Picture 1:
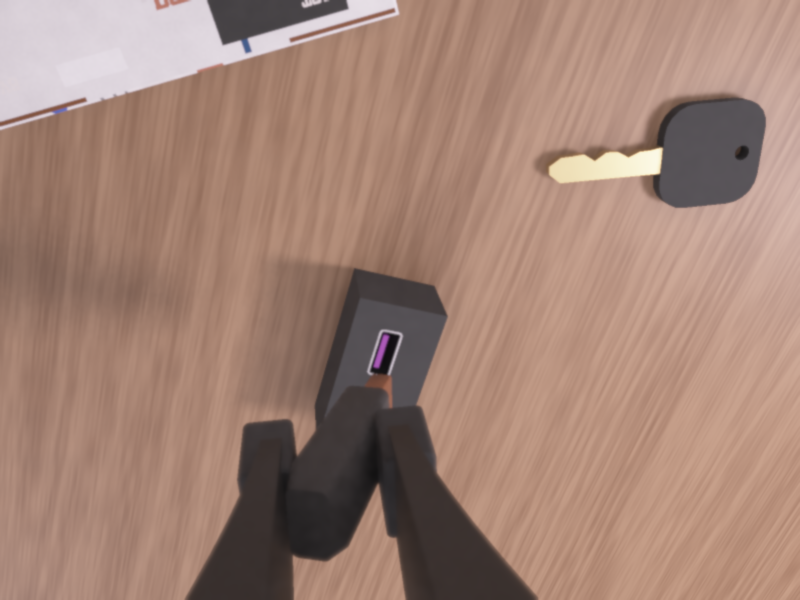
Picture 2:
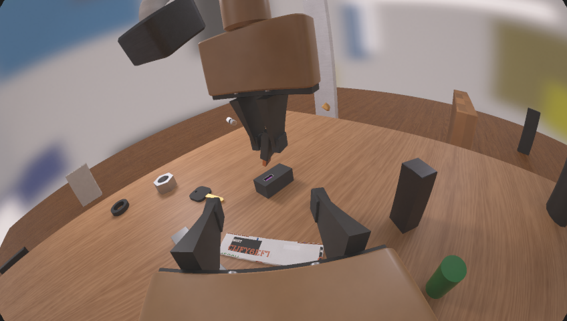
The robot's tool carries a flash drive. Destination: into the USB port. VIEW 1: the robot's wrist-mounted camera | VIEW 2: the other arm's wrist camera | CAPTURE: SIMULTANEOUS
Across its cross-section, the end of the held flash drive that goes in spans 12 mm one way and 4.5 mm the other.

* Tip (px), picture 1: (382, 398)
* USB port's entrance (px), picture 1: (384, 353)
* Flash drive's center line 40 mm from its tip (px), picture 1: (325, 497)
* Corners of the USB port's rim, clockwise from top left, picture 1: (382, 330), (401, 334), (387, 376), (368, 372)
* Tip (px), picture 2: (266, 162)
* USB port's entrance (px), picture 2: (268, 177)
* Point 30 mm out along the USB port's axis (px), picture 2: (263, 155)
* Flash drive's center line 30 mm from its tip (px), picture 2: (268, 143)
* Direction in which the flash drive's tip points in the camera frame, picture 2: [-0.12, 0.68, 0.72]
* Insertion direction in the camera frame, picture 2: [0.14, 0.86, 0.49]
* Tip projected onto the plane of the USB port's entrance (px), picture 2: (270, 178)
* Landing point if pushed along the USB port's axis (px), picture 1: (372, 350)
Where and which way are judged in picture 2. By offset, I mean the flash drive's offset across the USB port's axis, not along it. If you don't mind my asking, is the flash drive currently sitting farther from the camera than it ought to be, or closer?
closer
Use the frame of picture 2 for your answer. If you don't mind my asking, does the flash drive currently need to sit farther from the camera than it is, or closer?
farther
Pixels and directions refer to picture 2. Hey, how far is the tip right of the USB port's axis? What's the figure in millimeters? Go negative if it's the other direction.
1.7
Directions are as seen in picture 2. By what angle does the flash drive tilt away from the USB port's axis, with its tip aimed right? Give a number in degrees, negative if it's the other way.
-11
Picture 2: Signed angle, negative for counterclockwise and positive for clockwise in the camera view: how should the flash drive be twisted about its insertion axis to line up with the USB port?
18°
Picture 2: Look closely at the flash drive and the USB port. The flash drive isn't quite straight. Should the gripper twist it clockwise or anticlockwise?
clockwise
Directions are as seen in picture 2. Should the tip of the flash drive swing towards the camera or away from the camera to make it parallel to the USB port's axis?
Towards
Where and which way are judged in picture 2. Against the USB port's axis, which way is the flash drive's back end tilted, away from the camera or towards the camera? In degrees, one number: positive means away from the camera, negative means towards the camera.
-20
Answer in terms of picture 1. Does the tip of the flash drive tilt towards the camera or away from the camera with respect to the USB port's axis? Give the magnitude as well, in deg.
Away, 12 deg
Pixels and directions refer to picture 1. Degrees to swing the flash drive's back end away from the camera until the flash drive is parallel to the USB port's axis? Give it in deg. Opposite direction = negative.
12
